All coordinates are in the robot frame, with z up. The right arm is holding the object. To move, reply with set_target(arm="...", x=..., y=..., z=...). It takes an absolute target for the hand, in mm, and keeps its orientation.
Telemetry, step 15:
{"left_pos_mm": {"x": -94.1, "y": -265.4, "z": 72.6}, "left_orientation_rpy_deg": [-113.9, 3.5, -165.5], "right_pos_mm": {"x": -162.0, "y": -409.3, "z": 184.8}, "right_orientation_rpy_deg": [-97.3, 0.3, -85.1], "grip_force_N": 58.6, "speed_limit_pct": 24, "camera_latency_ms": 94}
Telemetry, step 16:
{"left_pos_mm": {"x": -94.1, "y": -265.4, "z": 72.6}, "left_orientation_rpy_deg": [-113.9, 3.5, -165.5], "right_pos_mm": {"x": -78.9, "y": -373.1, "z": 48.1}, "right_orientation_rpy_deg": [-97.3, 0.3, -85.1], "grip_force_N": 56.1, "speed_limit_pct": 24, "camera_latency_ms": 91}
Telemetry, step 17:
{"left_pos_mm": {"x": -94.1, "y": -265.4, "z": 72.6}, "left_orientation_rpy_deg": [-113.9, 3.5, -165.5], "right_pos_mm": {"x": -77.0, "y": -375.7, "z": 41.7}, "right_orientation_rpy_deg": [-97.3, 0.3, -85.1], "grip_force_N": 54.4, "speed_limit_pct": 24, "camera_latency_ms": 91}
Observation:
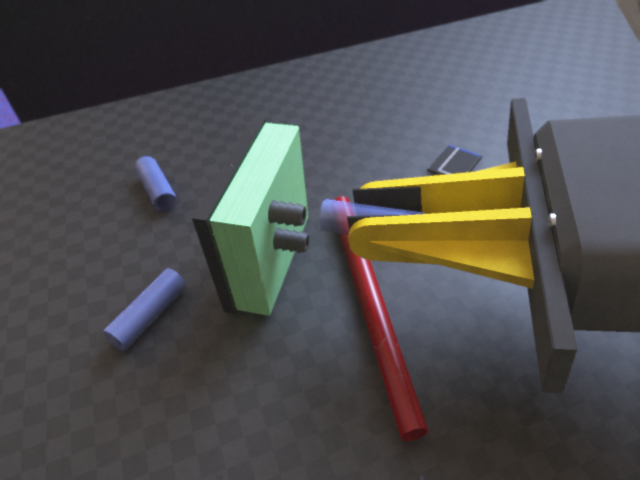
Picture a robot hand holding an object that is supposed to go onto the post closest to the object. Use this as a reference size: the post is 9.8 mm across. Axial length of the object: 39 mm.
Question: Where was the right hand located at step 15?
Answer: {"x": -162.0, "y": -409.3, "z": 184.8}

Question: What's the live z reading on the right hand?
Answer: 41.7
